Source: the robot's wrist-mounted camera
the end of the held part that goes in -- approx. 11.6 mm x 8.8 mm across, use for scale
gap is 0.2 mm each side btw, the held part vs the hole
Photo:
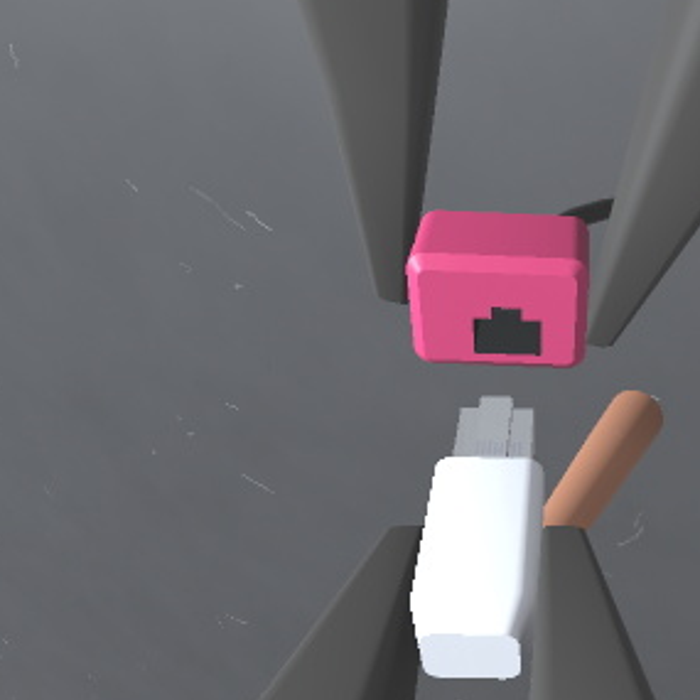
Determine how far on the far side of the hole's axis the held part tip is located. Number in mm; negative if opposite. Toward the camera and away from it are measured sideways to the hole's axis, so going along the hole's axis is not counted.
+4.3

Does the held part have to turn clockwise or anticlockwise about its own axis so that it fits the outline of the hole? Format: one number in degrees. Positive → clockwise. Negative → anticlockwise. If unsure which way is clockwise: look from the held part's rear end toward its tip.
+2

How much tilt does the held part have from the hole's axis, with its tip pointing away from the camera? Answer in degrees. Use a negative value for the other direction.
-2

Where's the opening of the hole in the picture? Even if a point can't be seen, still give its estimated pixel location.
[507, 337]

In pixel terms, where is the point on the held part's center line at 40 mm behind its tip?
[476, 610]

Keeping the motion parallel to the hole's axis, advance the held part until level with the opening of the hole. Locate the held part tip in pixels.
[506, 358]

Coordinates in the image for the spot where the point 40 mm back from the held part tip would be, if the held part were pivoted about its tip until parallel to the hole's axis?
[476, 605]
